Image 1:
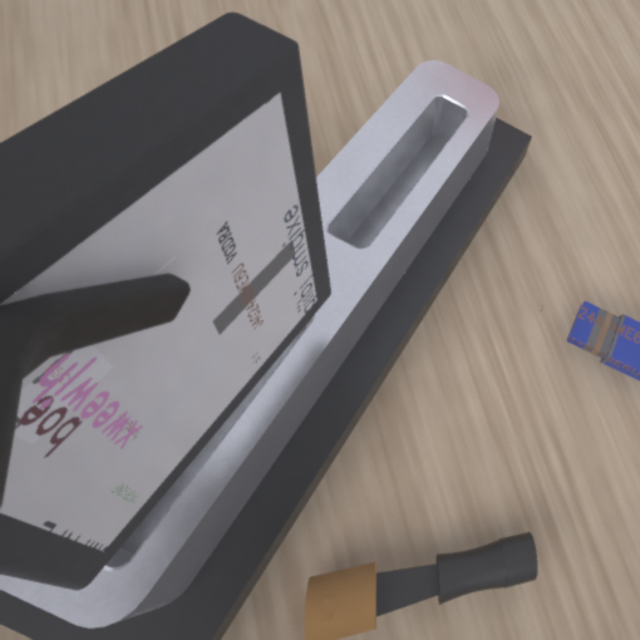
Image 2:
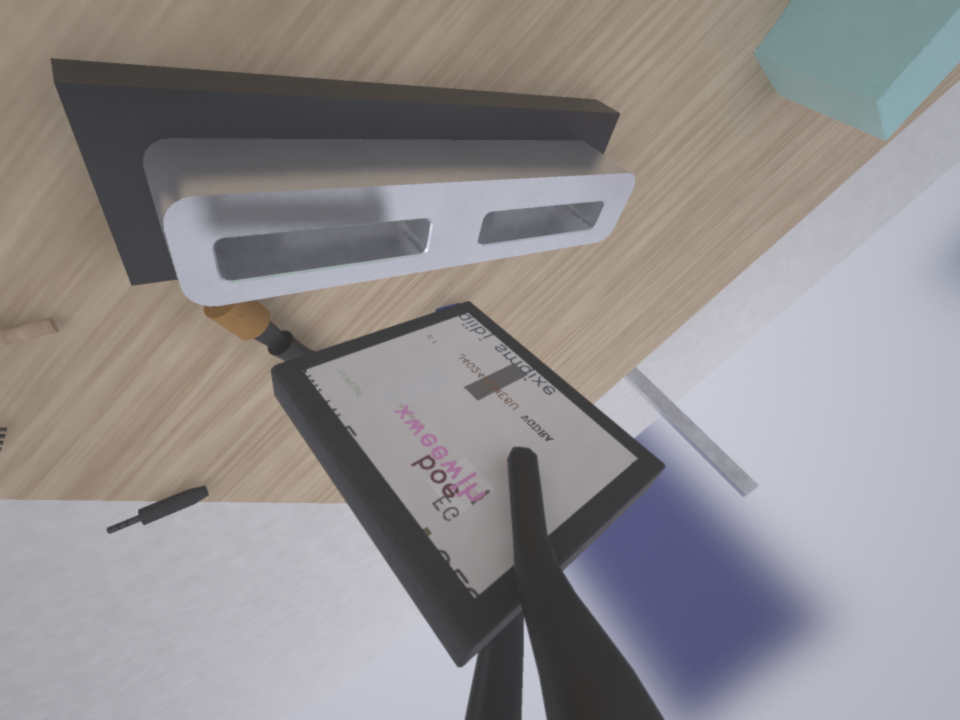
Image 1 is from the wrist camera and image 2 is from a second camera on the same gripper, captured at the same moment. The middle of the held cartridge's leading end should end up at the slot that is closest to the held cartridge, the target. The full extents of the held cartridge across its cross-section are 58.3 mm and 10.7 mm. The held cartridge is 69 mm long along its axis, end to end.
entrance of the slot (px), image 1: (206, 412)
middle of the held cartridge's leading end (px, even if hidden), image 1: (207, 401)
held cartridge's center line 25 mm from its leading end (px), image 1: (170, 347)
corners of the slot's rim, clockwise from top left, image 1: (272, 290), (317, 312), (119, 572), (60, 544)
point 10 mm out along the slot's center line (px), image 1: (193, 404)
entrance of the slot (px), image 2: (336, 248)
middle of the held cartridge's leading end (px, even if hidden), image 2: (383, 342)
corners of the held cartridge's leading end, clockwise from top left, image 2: (271, 366), (469, 300), (463, 326), (275, 396)
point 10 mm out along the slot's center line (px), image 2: (350, 268)
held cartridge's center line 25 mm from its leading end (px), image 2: (441, 403)
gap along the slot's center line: 32 mm
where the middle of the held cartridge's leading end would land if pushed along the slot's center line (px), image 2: (339, 273)
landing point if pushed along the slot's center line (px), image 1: (243, 426)
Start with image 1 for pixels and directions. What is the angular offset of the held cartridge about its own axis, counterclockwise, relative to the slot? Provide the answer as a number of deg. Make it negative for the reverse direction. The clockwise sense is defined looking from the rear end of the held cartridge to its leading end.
-0.4
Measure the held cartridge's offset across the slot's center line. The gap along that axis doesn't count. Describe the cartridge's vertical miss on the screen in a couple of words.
Too far down
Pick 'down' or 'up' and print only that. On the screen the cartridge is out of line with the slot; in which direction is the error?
down
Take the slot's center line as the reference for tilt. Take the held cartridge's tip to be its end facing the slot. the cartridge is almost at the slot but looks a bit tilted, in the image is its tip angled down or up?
its tip is angled down.
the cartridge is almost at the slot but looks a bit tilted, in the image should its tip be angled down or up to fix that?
its tip should be angled up.
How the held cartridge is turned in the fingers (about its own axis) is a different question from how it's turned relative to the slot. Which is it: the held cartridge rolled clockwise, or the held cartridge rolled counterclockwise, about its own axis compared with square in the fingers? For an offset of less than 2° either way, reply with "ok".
ok
